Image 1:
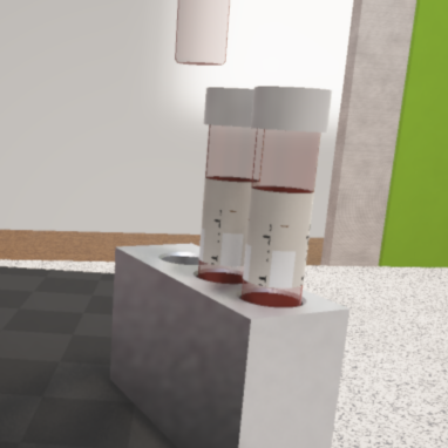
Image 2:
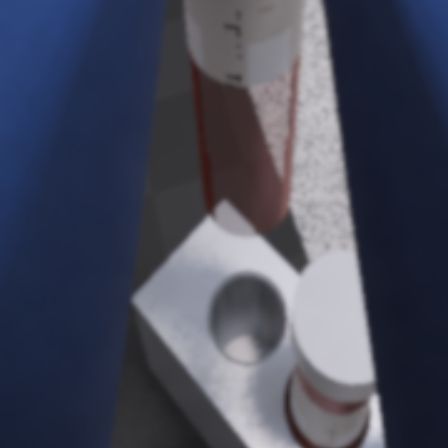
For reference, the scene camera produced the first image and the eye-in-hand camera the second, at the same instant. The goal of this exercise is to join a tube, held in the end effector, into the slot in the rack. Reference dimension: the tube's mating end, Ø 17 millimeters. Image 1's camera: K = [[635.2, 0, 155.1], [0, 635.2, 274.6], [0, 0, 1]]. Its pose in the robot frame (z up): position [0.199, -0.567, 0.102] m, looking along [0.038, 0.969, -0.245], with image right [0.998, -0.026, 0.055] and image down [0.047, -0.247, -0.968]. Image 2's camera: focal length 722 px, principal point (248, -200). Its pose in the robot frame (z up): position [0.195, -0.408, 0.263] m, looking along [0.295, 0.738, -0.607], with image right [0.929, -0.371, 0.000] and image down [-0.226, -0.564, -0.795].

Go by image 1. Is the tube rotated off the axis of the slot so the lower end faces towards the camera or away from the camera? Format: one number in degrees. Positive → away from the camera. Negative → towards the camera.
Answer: 0
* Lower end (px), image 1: (200, 63)
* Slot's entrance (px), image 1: (186, 258)
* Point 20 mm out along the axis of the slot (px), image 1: (190, 202)
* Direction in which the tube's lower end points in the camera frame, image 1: [-0.05, 0.97, 0.25]
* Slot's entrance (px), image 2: (247, 315)
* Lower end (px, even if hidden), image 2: (247, 191)
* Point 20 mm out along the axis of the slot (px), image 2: (247, 284)
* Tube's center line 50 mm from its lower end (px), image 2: (245, 38)
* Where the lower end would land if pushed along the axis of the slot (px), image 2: (247, 315)
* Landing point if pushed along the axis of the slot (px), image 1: (186, 258)
